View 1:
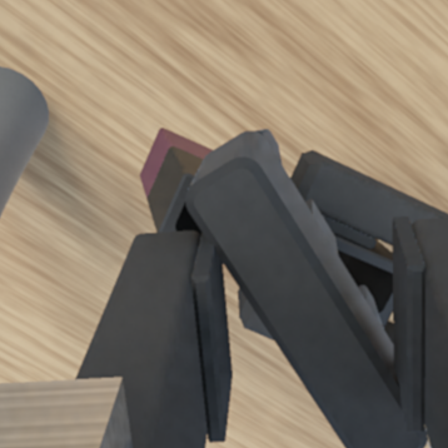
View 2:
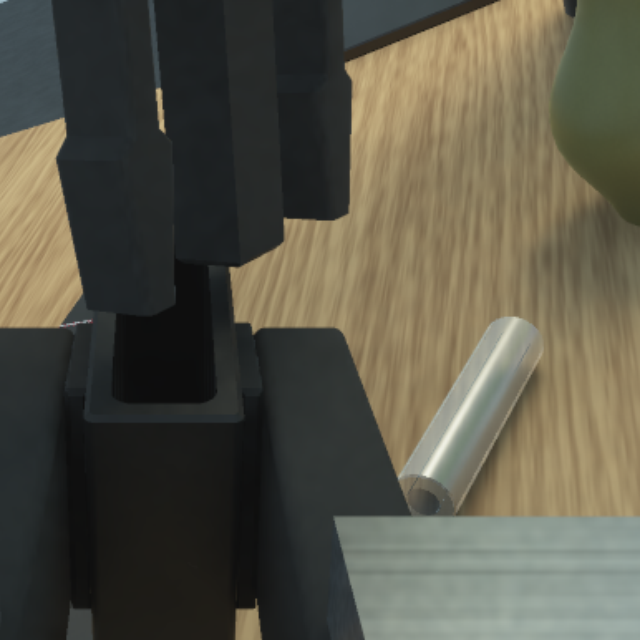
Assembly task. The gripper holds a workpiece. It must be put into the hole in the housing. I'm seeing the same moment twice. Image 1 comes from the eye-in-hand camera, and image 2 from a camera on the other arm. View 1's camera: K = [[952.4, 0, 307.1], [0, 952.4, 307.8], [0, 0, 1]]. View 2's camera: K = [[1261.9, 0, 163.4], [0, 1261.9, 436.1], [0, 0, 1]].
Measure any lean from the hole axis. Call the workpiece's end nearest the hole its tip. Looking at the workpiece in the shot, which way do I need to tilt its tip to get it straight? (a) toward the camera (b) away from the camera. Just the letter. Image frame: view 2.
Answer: b

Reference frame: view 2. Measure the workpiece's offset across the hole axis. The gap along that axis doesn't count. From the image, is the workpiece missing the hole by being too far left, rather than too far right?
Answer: No

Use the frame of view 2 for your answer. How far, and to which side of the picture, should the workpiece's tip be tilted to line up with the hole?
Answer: 5° to the left

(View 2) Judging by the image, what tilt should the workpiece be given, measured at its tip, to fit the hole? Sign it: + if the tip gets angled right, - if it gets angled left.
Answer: -5°
